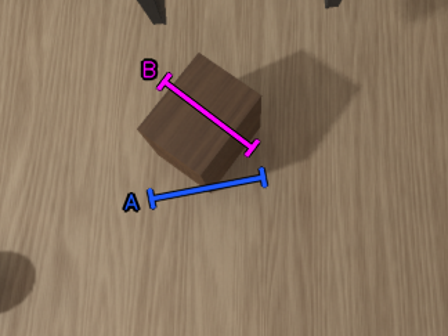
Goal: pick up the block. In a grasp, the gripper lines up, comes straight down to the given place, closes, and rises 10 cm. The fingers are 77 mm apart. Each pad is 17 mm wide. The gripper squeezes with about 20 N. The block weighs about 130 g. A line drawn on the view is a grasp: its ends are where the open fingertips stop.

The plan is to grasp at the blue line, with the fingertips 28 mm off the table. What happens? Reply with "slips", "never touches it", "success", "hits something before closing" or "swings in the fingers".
slips
